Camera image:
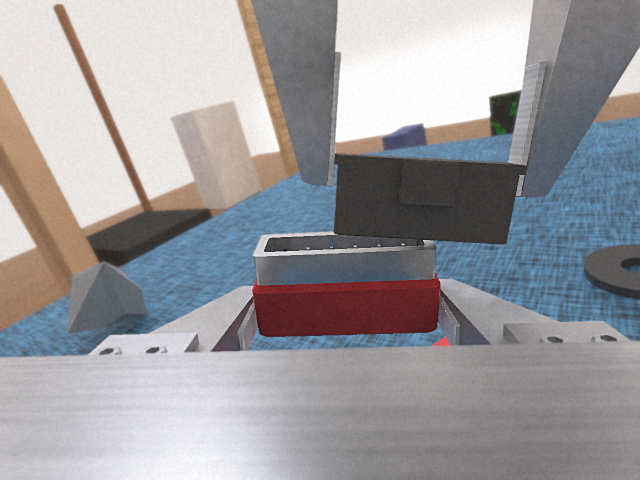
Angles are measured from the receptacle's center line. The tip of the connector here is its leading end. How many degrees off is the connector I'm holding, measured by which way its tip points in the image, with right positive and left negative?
-5°
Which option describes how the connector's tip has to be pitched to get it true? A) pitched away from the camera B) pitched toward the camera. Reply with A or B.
A
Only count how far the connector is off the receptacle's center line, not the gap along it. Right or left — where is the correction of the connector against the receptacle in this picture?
Left
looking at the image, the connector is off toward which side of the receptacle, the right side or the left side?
the right side
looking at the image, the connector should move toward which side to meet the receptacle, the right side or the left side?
the left side
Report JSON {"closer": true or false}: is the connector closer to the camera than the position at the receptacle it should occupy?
{"closer": true}
